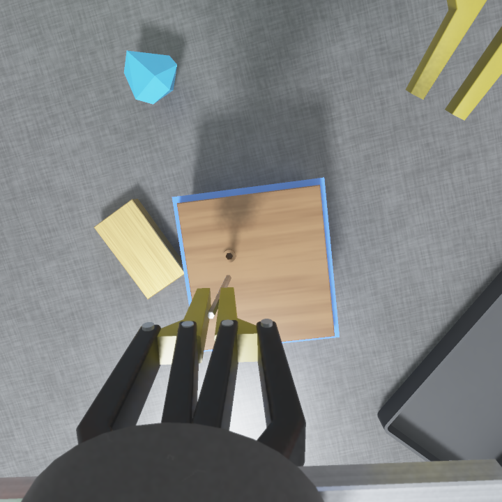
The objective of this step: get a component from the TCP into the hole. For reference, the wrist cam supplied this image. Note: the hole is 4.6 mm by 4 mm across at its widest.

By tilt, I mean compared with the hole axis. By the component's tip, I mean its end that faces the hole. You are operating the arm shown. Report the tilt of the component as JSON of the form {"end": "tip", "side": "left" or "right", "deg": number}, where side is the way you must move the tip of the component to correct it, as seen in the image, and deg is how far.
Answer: {"end": "tip", "side": "left", "deg": 4}

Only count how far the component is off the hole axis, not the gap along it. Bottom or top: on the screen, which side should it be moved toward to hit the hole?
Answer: top

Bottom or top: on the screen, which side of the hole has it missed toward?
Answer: bottom

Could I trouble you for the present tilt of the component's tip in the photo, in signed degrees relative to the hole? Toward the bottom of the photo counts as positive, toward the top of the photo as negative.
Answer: -7°
